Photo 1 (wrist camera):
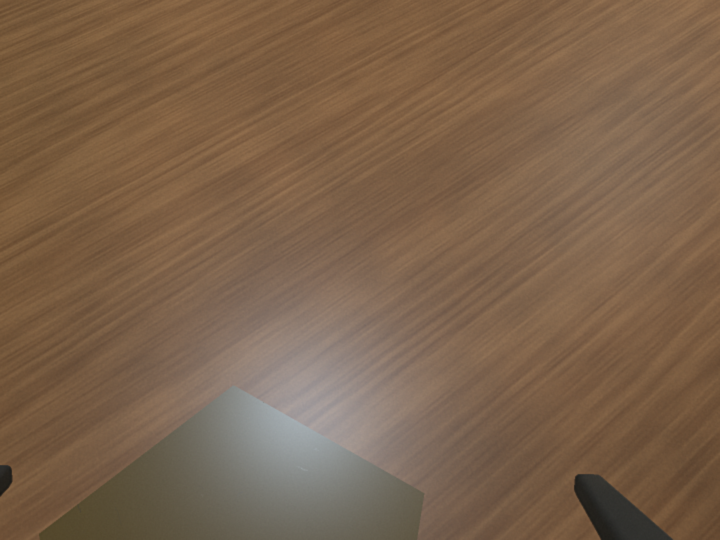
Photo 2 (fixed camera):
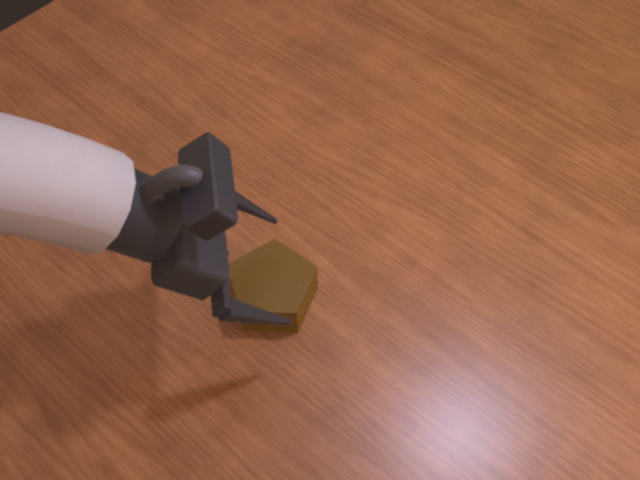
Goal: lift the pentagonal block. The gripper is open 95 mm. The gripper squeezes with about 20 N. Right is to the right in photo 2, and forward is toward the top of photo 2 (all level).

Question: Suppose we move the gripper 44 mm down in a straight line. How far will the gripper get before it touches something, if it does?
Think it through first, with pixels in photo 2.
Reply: Path of the gripper's tip: [282, 269] to [285, 295]
Height above the table: 70 mm to 26 mm
After 31 mm, a finger hits the pentagonal block at [276, 241].
Answer: About 31 mm
